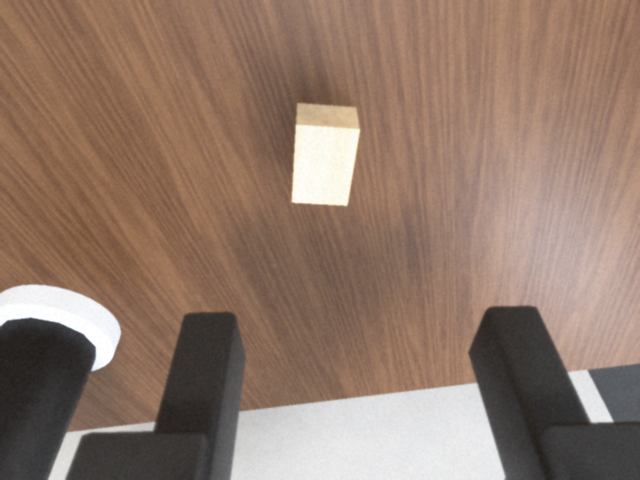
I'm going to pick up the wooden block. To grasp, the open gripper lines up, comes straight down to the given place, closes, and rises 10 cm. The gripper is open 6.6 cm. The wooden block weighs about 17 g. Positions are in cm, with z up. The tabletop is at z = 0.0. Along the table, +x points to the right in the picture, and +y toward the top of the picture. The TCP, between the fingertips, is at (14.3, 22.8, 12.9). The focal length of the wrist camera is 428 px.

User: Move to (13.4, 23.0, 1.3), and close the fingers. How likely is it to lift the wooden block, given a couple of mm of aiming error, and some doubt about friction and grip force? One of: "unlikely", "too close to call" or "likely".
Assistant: likely

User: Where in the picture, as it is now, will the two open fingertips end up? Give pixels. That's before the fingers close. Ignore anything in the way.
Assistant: (252, 126) and (390, 123)

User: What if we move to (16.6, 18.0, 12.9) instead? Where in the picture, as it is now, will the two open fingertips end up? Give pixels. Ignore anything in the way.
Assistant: (321, 410) and (504, 406)

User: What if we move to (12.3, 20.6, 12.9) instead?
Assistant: (186, 375) and (394, 371)
